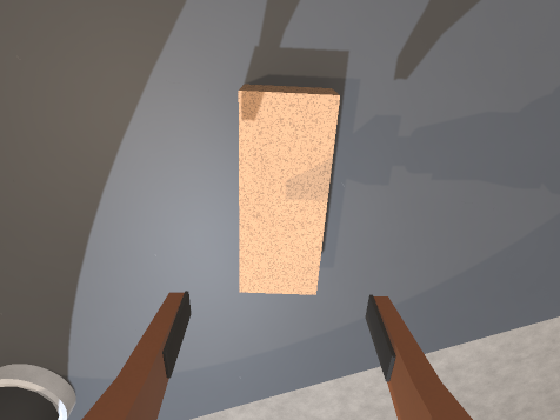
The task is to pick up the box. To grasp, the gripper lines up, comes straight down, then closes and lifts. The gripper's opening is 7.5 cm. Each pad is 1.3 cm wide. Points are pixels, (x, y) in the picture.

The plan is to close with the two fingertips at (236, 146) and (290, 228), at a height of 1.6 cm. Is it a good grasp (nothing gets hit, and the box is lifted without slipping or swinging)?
No
